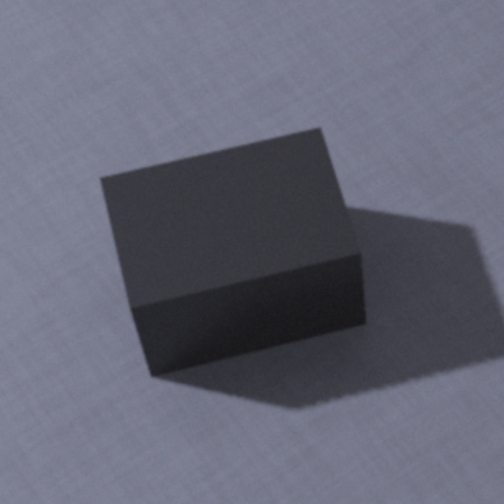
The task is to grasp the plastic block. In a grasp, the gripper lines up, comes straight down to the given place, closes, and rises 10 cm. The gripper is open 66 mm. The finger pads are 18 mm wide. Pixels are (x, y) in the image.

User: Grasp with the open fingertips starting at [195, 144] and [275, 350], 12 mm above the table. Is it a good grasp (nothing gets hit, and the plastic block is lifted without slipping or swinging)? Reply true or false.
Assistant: true
